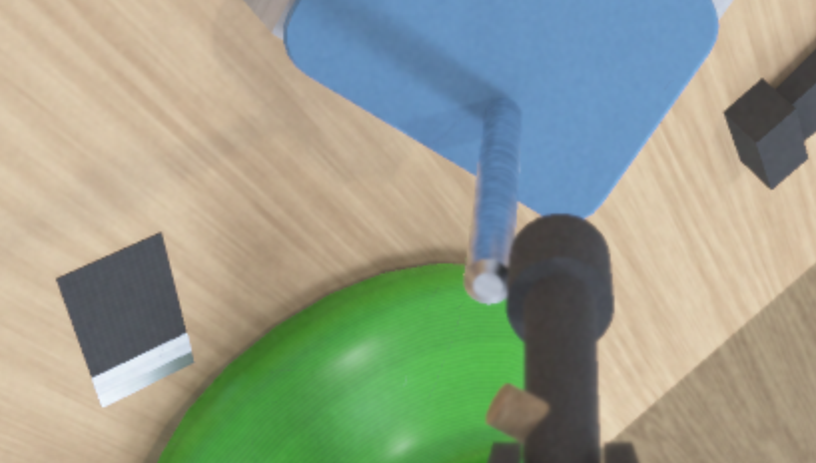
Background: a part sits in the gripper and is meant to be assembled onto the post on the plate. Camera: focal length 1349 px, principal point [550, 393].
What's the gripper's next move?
Move the part 0.008 m to the left and 0.004 m further from the camera. Then push it straight on.
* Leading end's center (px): [559, 259]
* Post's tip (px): [487, 286]
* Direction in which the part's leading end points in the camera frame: [0.00, -0.51, 0.86]
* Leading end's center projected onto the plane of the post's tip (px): [559, 258]
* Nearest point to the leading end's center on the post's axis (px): [487, 286]
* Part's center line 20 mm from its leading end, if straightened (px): [560, 344]
